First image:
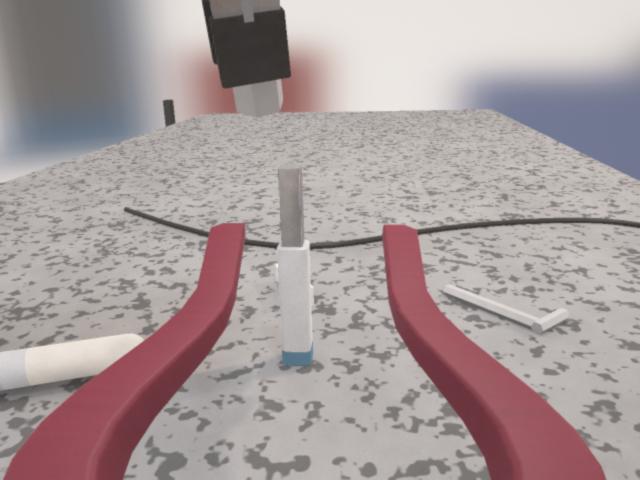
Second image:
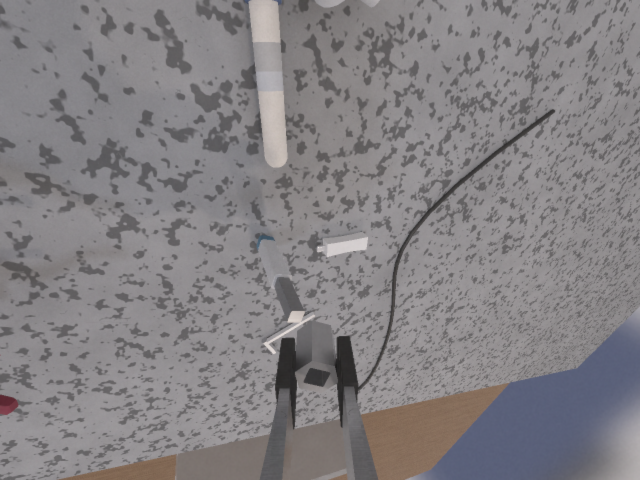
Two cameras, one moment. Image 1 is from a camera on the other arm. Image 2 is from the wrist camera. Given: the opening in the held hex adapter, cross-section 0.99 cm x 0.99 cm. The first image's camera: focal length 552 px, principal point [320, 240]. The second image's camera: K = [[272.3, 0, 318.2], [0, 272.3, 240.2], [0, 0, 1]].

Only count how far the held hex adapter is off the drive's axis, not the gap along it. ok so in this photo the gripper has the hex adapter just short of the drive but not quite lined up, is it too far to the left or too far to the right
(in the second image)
too far to the right
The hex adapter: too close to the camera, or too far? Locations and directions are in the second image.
Too close
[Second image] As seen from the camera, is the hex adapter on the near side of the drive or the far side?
near
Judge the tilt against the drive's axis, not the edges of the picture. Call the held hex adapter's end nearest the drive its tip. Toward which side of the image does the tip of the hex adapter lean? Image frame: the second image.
Right
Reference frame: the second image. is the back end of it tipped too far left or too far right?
left
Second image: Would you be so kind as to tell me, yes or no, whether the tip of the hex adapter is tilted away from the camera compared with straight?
Yes
